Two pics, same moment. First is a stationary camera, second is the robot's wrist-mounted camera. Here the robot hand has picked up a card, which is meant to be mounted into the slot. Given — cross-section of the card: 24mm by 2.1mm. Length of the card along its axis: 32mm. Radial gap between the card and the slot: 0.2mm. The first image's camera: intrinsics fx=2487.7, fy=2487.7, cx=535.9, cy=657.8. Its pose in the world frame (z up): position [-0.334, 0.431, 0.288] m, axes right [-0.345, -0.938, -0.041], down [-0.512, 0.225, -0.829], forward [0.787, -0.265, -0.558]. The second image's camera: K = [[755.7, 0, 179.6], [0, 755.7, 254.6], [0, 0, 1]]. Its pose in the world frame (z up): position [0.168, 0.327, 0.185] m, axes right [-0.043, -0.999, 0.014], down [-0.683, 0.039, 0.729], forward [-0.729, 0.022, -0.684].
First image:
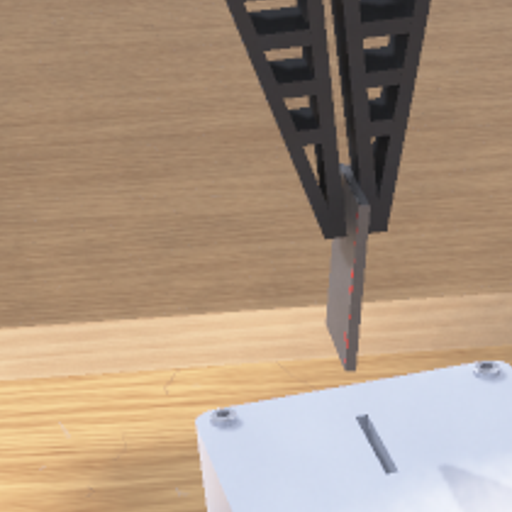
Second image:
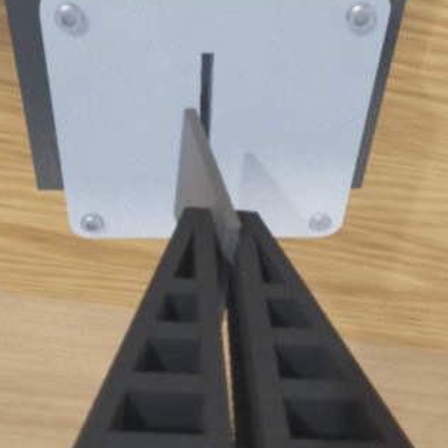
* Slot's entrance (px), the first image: (376,443)
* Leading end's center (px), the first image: (340,348)
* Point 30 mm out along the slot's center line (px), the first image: (364,302)
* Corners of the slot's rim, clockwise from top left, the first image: (355,416), (367,414), (399,471), (386,474)
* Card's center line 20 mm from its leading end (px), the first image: (348,246)
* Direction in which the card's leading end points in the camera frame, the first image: [-0.11, 0.88, 0.46]
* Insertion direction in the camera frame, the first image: [0.04, 0.83, 0.56]
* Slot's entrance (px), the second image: (205,105)
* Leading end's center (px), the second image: (183,163)
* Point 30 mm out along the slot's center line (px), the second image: (212,204)
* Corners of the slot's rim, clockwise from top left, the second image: (201,52), (214,52), (209,151), (198,151)
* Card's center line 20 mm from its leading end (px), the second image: (207,234)
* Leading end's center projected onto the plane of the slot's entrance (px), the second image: (181,98)
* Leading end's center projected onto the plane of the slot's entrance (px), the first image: (349,444)
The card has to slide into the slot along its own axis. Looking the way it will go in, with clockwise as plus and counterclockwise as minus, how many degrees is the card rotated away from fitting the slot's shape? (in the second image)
+5°
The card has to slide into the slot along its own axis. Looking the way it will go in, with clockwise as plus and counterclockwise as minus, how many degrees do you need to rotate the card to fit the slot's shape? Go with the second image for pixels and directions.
-5°
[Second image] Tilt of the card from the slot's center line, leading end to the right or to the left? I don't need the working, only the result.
Left
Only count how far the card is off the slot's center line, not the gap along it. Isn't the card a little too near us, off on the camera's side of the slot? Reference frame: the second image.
Yes
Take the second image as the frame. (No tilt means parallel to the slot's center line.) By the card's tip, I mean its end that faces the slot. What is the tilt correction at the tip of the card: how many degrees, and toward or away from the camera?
3° toward the camera
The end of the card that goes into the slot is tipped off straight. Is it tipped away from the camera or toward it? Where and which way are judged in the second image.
away
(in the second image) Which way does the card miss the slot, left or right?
left
